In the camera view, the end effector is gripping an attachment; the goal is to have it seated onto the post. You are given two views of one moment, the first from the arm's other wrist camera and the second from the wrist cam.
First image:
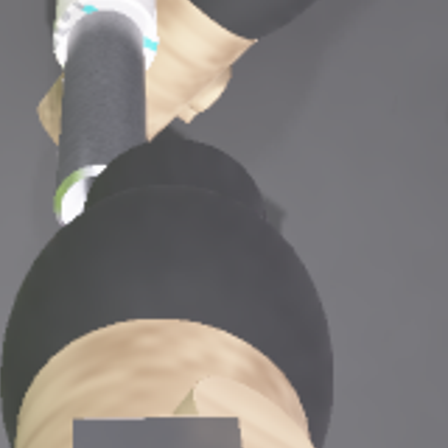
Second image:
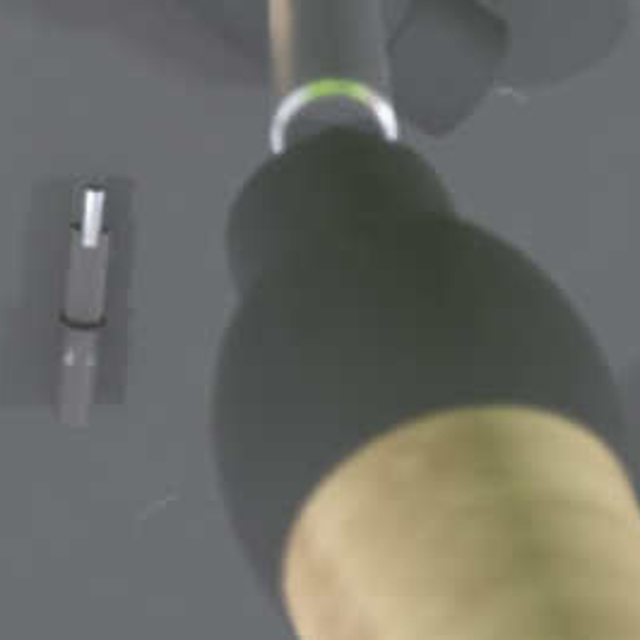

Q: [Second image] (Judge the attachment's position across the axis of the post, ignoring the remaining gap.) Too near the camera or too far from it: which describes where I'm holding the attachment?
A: Too far from it.
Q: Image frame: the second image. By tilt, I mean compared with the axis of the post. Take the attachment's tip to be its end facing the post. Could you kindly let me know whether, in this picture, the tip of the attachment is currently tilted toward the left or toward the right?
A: The tip is tilted toward the left.
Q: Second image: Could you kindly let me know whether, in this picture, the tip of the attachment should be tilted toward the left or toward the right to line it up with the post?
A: The tip should be tilted toward the right.
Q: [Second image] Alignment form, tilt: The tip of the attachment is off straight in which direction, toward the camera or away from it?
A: The tip is off straight by 3.4° away from the camera.
